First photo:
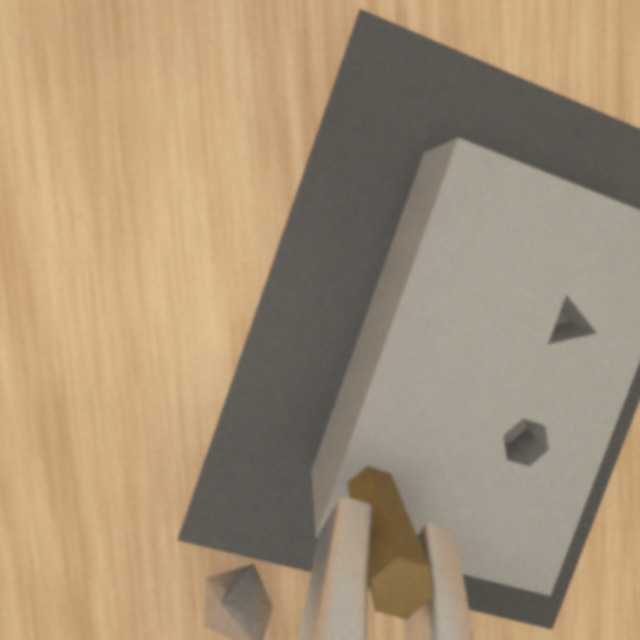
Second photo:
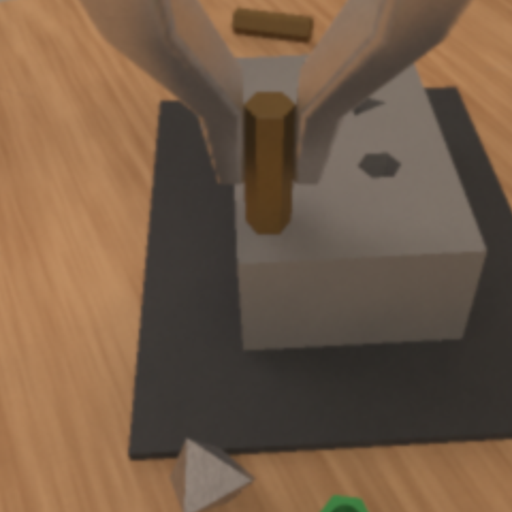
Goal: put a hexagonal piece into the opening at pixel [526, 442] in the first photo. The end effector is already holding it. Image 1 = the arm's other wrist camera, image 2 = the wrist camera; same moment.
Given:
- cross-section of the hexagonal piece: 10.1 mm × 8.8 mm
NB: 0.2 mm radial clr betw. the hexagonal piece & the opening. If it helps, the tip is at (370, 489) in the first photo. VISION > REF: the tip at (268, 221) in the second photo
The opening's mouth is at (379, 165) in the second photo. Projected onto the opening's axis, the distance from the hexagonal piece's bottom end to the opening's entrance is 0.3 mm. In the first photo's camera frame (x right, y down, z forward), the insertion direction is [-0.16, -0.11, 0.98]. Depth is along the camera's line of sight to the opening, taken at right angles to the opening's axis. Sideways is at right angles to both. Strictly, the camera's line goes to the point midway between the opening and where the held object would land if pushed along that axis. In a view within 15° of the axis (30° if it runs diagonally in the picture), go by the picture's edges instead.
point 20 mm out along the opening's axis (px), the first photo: (572, 488)
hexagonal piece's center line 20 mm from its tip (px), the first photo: (389, 548)
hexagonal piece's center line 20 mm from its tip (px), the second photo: (269, 147)
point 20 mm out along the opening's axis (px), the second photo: (388, 93)
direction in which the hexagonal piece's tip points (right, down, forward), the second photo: [0.00, 0.71, 0.70]
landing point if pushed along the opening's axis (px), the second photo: (268, 221)
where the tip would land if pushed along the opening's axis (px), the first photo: (370, 488)
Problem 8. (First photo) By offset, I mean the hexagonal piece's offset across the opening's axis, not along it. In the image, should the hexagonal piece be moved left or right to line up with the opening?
Right
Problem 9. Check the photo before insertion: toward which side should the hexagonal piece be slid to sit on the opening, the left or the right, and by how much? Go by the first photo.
The right, 31.1 mm
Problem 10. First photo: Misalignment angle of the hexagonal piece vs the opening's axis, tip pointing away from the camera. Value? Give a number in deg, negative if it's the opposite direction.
-1
